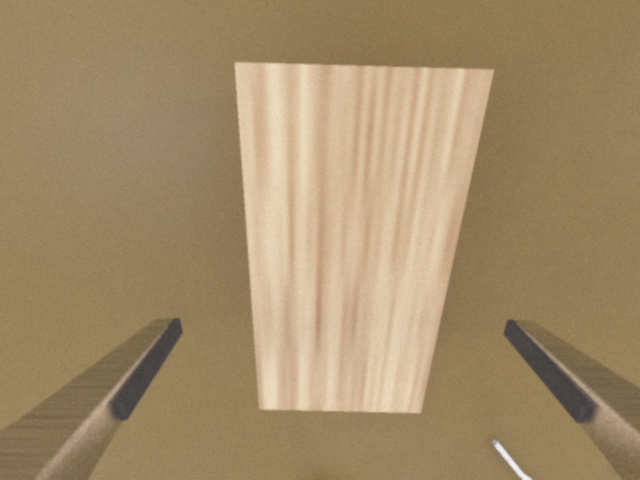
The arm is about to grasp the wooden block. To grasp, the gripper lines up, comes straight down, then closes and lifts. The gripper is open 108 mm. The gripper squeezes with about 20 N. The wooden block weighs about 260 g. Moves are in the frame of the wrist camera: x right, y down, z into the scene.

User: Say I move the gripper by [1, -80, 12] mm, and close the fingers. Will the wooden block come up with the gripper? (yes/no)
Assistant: yes
